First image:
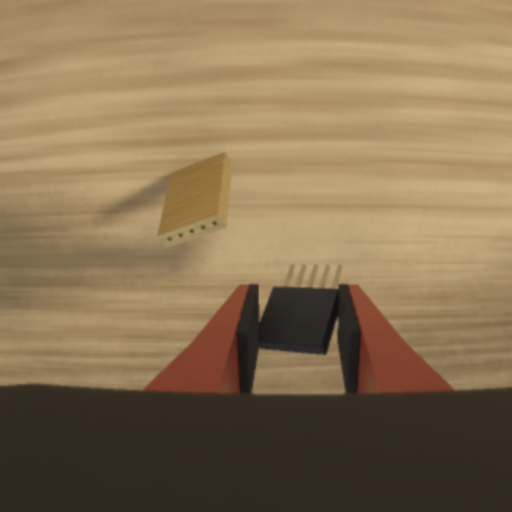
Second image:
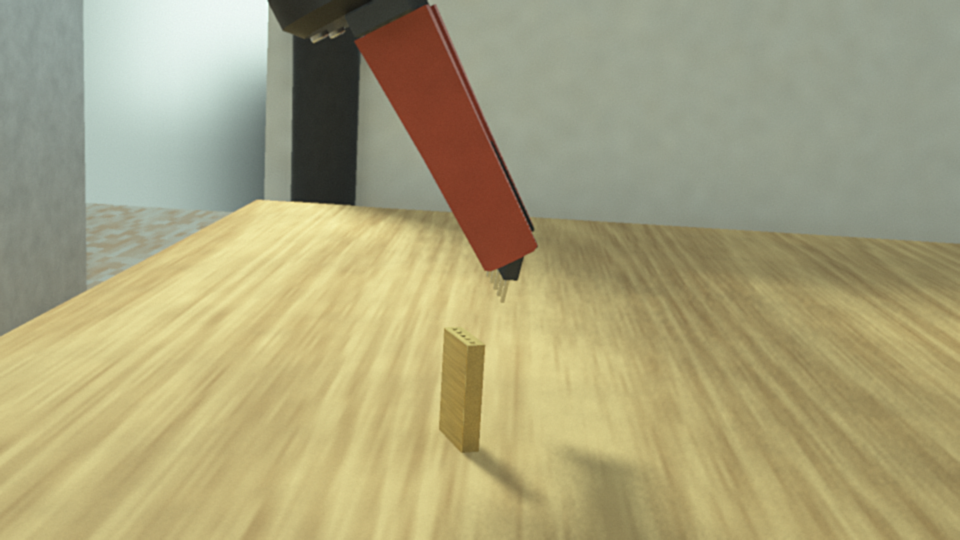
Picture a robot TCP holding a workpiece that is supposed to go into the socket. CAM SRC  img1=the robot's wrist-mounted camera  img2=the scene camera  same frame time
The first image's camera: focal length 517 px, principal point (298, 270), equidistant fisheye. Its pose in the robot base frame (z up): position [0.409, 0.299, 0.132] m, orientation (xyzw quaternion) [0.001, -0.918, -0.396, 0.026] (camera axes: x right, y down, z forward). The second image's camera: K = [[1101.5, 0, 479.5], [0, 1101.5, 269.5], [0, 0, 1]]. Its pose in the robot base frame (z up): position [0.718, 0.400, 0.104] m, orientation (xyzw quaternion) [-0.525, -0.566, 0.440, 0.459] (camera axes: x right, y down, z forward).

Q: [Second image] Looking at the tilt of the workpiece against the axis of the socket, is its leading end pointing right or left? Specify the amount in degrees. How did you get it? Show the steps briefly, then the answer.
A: Leading end at (495, 289)
10 mm back along its center line: (502, 260)
If it were straight, that would be at (497, 256)
The difference has a component of 5.0 px right
At about 3.39 px/mm, that's 5.0 / 3.39 = 1.5 mm
Its tail end leans asin(1.5 / 10) = 9° that way, so its leading end points left
Answer: 9° left
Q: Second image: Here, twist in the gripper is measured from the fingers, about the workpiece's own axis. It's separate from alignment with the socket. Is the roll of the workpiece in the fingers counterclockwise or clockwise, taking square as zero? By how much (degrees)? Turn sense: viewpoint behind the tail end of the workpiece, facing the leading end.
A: 20° counterclockwise
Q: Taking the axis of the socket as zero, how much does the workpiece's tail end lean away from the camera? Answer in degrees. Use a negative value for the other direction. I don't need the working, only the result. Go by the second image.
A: -19
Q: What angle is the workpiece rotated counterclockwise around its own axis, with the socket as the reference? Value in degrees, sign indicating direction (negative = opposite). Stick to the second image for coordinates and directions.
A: -1
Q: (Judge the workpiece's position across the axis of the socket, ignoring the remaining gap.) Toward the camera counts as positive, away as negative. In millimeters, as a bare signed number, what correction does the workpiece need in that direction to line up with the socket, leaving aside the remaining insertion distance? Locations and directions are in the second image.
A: 33.5
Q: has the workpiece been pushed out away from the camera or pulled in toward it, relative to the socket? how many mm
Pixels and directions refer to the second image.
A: pushed out away from the camera, 33.5 mm
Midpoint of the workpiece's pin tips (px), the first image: (316, 265)
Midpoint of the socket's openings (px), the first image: (191, 231)
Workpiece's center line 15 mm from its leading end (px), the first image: (301, 311)
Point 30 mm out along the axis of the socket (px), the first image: (178, 320)
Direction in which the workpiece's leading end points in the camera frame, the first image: [0.28, -0.79, 0.55]
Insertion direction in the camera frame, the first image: [-0.05, -0.73, 0.69]
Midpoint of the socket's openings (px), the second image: (464, 335)
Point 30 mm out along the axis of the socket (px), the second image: (470, 225)
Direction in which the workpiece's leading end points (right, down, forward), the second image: [-0.20, 0.85, 0.50]
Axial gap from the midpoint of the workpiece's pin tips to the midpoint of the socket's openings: 6.2 mm
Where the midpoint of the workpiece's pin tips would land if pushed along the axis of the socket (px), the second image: (493, 309)
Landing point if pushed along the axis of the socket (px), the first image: (314, 249)
